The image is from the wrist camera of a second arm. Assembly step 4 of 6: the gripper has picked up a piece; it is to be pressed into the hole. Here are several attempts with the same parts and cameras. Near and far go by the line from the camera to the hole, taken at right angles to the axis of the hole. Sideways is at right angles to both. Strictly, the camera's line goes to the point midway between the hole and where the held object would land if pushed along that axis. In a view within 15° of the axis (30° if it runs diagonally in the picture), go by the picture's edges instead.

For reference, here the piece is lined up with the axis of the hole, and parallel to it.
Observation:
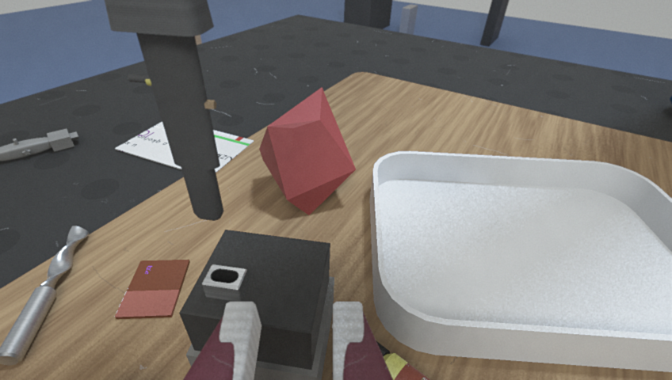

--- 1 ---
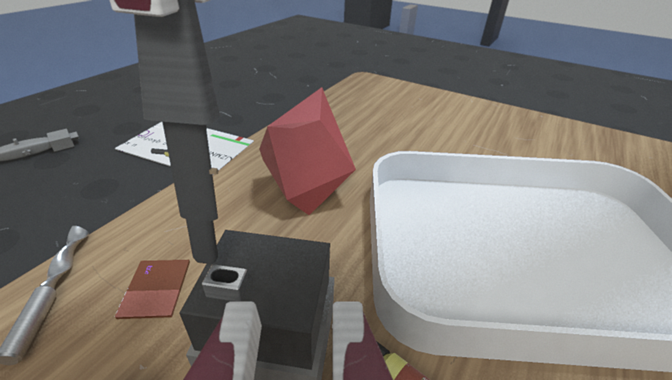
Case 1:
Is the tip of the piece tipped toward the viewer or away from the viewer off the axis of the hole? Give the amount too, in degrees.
Toward, 6.9 degrees

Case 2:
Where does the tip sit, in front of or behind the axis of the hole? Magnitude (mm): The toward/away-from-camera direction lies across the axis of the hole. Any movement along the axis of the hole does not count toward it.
Behind, 7.4 mm
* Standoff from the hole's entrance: 1.5 mm

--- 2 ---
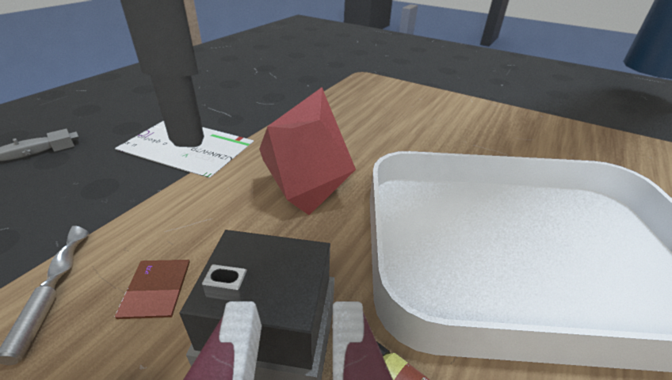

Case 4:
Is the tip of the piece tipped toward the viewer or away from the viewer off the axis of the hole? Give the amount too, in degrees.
0.0 degrees

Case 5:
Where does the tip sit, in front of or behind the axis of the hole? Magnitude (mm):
Behind, 1.2 mm
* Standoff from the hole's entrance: 47.0 mm

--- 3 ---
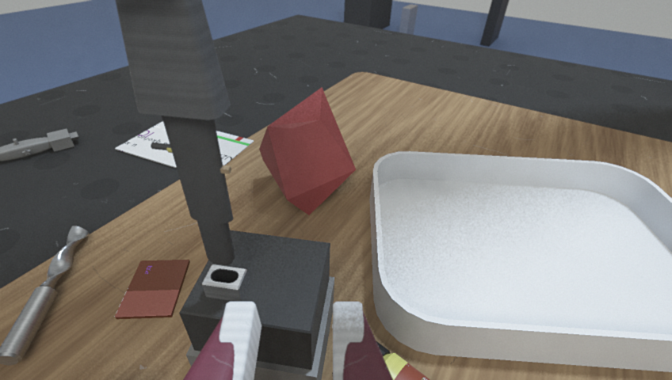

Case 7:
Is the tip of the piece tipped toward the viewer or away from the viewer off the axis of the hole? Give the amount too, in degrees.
0.0 degrees

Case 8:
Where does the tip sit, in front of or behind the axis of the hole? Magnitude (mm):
In front, 3.1 mm
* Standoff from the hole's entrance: 10.5 mm

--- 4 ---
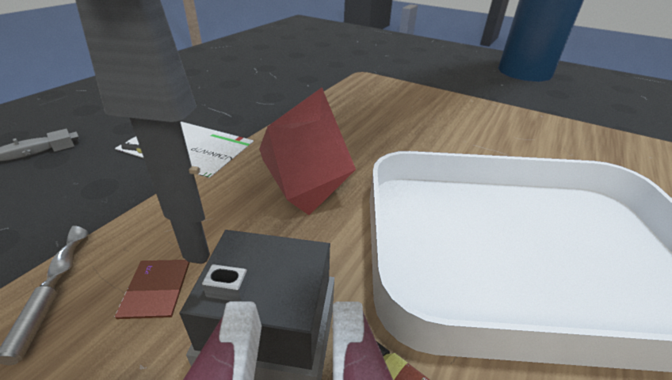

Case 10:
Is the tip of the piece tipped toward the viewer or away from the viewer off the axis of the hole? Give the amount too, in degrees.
0.0 degrees
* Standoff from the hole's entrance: 9.1 mm

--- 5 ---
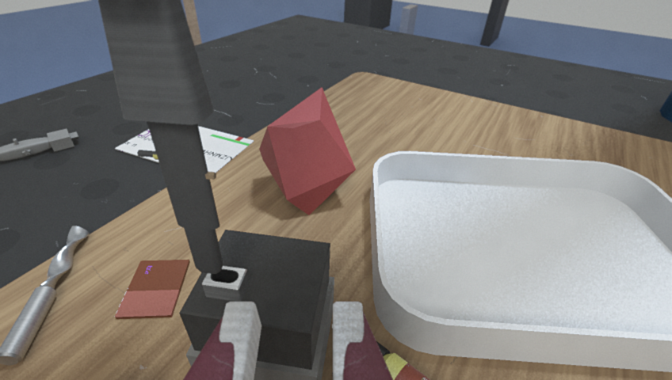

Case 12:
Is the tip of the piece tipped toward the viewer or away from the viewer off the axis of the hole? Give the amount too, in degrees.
Toward, 3.3 degrees

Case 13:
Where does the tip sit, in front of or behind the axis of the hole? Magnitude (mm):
In front, 3.2 mm
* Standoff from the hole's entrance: 8.5 mm

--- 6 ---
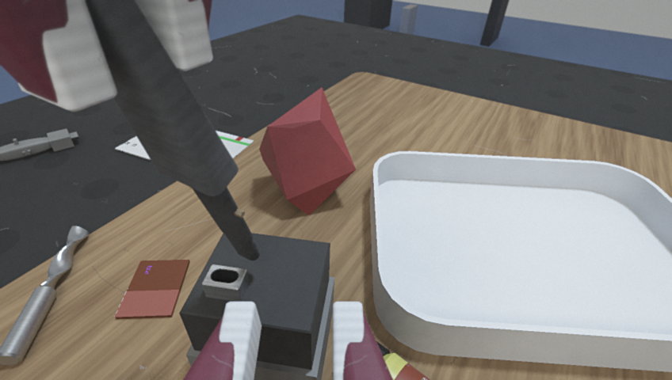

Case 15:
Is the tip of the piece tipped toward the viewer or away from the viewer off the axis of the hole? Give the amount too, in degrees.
Away, 17.2 degrees

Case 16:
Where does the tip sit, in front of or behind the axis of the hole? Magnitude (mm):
Behind, 4.4 mm
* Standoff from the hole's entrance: 2.3 mm

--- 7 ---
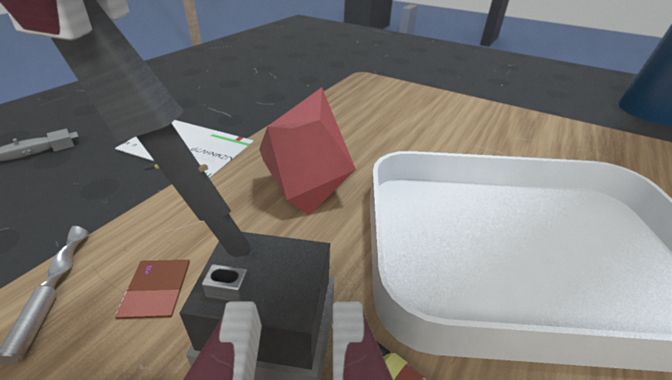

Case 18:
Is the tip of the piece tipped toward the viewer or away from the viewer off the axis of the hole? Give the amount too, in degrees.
Toward, 10.3 degrees

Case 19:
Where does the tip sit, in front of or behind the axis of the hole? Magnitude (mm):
Behind, 5.0 mm
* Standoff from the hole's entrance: 3.1 mm
